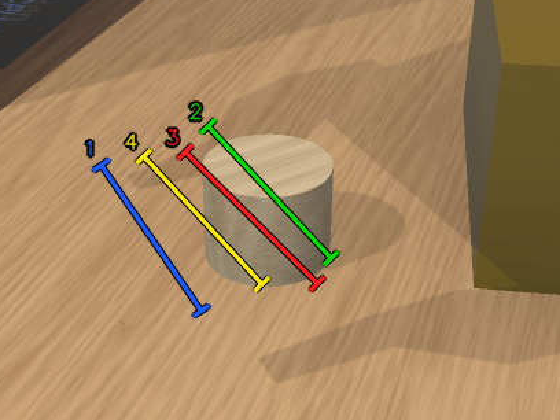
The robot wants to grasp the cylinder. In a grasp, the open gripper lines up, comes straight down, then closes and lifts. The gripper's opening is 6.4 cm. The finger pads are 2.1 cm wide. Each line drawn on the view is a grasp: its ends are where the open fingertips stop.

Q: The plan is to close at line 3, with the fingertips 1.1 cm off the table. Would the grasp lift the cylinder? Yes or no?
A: Yes
